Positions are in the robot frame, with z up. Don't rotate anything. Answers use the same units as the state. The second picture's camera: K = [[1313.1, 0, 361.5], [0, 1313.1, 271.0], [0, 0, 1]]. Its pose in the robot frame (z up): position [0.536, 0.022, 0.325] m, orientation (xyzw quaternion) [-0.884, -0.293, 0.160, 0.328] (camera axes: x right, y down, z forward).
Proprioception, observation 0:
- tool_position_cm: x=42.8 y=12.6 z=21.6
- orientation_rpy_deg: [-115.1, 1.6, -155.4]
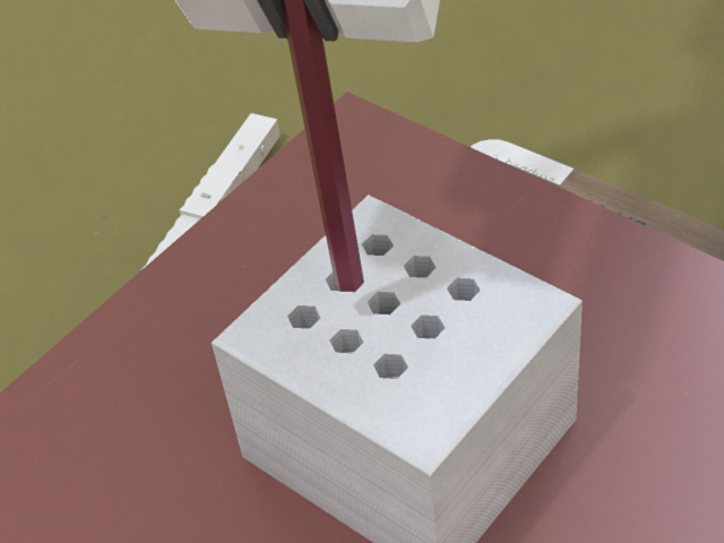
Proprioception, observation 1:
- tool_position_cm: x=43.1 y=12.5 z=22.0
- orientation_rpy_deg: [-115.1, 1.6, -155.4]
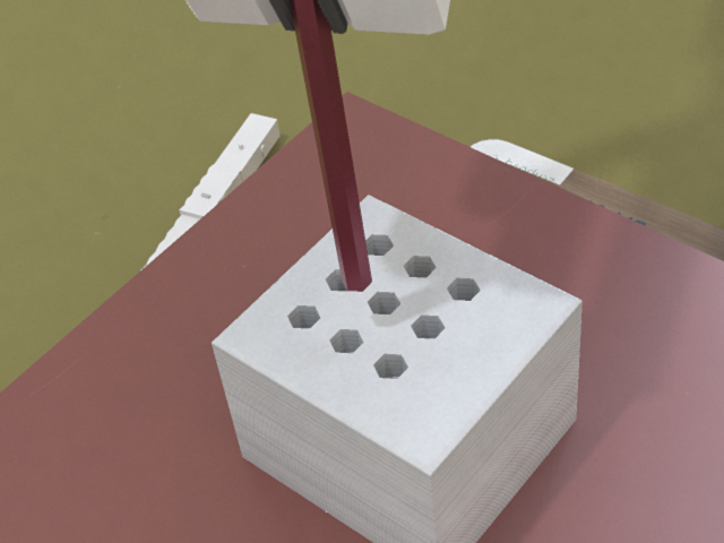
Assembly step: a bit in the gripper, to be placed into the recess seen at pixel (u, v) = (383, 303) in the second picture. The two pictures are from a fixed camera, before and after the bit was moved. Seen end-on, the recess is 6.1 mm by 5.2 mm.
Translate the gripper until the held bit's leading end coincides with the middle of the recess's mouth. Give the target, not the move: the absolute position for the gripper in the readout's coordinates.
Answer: x=43.1 y=13.1 z=20.9
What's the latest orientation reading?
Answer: [-115.1, 1.6, -155.4]
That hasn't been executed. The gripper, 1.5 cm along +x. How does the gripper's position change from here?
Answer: x=1.5 y=0.0 z=0.0
